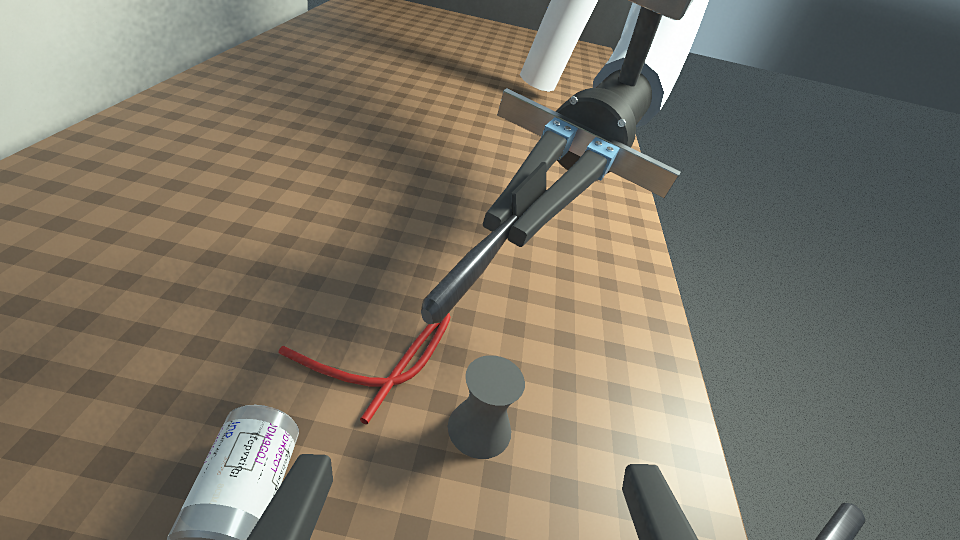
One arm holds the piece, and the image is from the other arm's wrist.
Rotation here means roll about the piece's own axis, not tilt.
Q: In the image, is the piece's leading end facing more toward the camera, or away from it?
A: toward
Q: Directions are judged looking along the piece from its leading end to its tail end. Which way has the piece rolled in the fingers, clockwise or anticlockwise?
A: anticlockwise
